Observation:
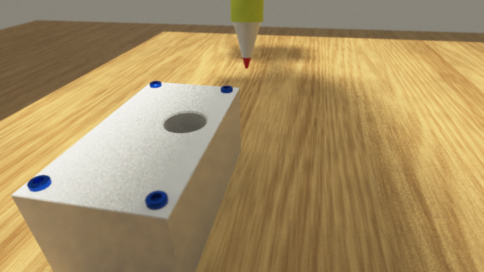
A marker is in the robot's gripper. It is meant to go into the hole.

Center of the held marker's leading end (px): (246, 68)
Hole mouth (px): (185, 121)
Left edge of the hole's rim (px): (163, 122)
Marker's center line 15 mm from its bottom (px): (246, 28)
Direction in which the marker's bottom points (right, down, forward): [0.00, 0.91, 0.41]
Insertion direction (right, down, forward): [0.02, 0.85, 0.53]
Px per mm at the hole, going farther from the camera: 1.2
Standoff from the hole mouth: 20 mm
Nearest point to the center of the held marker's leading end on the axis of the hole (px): (178, 74)
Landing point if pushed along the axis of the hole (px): (246, 113)
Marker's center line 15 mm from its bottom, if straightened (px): (246, 29)
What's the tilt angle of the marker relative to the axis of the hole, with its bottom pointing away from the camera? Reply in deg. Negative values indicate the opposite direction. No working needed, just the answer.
-7
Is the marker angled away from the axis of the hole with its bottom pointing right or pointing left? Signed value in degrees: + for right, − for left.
-2
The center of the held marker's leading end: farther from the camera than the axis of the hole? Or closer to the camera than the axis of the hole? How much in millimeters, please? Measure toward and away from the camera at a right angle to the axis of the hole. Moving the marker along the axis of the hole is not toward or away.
4 mm farther
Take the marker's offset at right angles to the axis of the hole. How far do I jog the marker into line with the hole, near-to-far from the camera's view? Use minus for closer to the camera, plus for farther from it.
-4 mm
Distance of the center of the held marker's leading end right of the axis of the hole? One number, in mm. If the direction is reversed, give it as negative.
27
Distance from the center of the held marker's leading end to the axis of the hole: 27 mm
